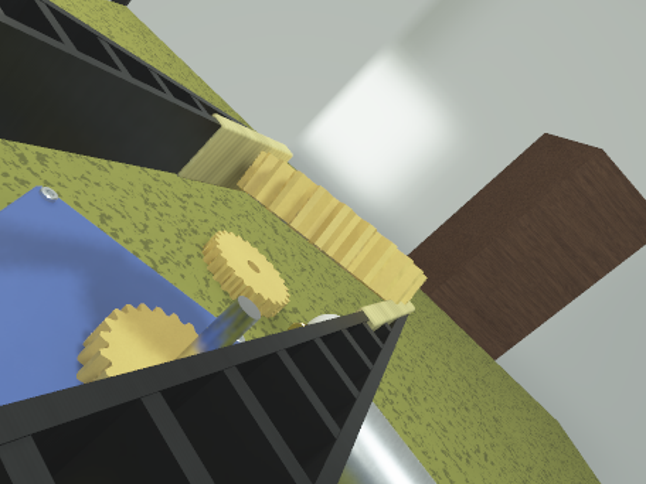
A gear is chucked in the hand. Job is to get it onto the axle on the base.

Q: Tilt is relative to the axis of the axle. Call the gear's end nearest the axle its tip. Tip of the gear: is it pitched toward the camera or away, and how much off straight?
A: Toward, 13.8°

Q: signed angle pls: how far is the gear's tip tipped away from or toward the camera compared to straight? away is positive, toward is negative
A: -13.8°

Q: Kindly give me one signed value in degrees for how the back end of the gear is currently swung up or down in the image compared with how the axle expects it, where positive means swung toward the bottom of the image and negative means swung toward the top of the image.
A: -8.2°

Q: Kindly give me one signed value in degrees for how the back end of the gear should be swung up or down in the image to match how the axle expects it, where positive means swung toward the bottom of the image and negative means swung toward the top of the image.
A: +8.2°

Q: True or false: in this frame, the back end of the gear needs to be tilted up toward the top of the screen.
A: False

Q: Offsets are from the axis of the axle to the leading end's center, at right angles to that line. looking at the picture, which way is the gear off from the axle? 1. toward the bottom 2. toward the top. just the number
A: 1
